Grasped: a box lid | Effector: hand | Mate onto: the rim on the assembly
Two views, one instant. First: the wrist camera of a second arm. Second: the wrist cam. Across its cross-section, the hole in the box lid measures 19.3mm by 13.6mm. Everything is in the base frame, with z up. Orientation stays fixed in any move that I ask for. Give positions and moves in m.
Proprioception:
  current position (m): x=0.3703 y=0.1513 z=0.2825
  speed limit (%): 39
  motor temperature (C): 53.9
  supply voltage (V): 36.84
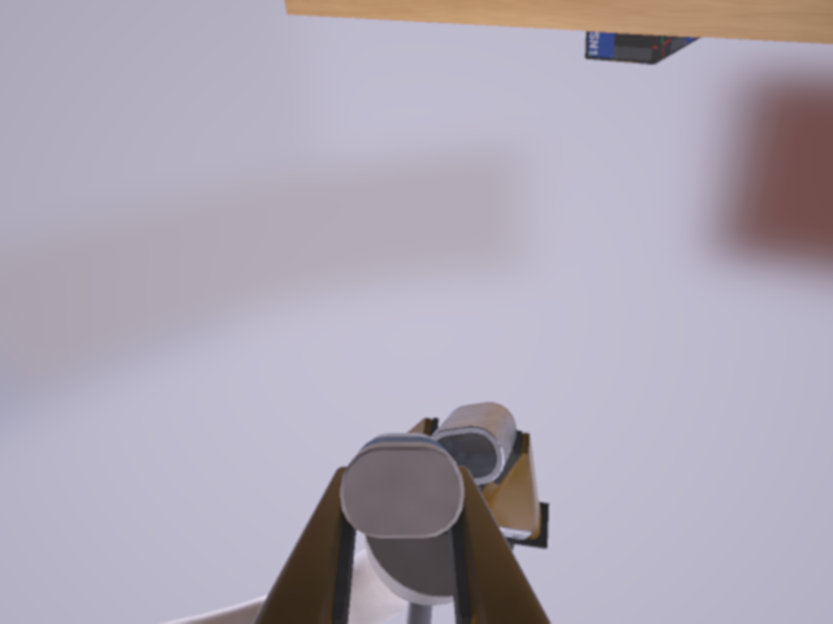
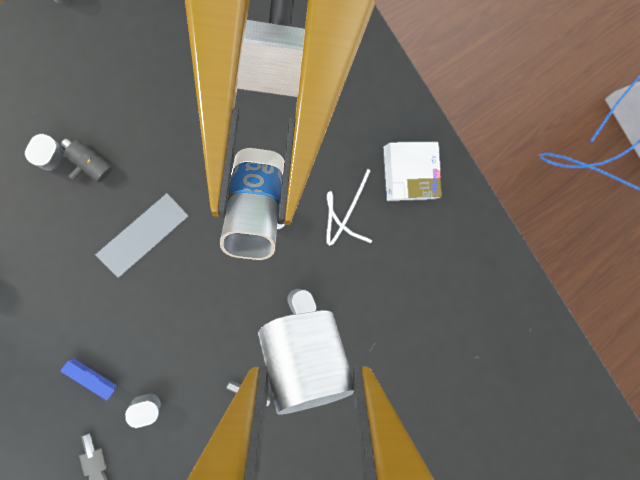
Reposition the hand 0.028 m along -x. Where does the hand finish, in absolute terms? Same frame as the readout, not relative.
x=0.3423 y=0.1513 z=0.2825
